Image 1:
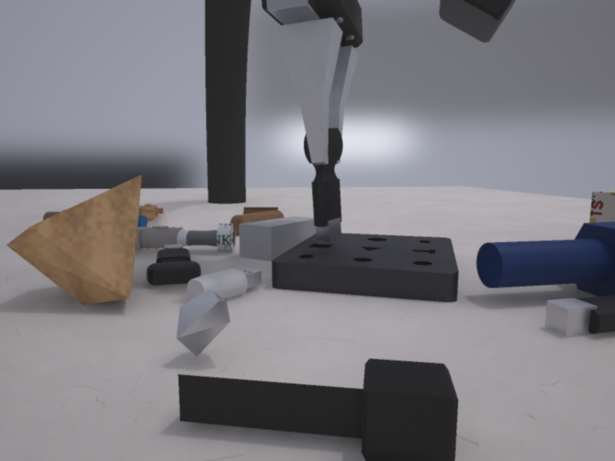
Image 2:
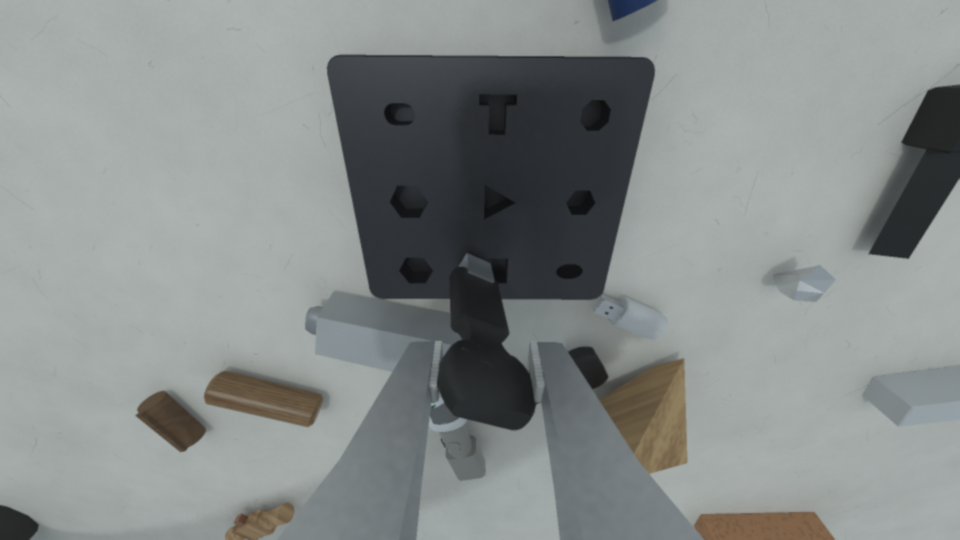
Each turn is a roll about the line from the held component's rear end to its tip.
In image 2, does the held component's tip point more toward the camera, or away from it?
away

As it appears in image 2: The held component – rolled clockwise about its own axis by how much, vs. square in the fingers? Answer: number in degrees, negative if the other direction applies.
29
